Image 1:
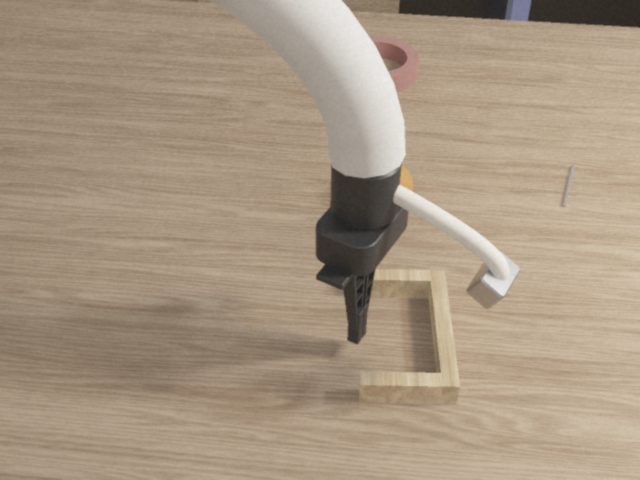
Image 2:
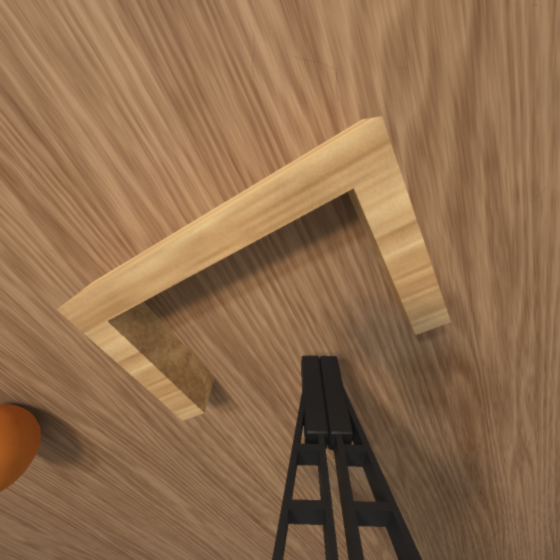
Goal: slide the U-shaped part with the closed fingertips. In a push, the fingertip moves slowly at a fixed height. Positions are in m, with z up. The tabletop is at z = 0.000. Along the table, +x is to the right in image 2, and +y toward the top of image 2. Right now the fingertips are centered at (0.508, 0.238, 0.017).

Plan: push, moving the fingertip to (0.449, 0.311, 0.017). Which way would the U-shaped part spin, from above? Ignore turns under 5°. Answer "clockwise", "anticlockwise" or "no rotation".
no rotation
